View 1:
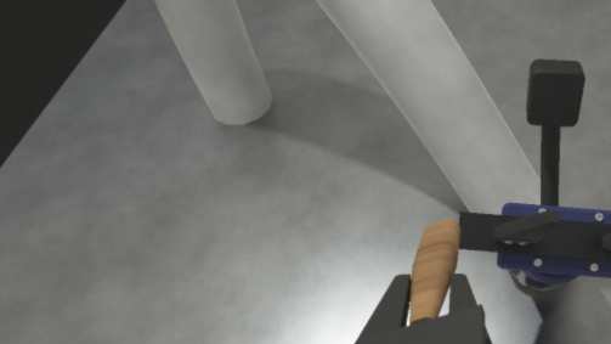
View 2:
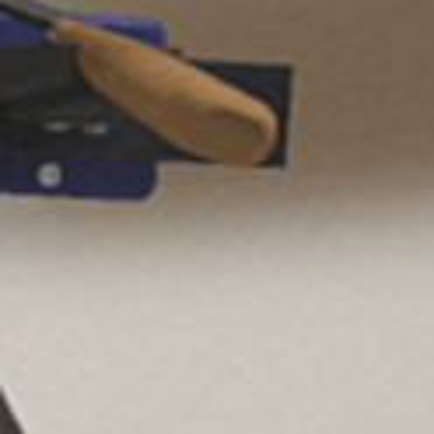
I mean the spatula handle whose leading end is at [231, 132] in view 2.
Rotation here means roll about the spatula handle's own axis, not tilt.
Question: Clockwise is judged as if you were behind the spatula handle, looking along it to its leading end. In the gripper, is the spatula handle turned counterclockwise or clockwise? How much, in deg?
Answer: Counterclockwise, 17°
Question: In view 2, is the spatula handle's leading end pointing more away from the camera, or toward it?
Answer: Toward
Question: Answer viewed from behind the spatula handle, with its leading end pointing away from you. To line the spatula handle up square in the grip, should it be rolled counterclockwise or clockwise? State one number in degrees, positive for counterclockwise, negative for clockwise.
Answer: -17
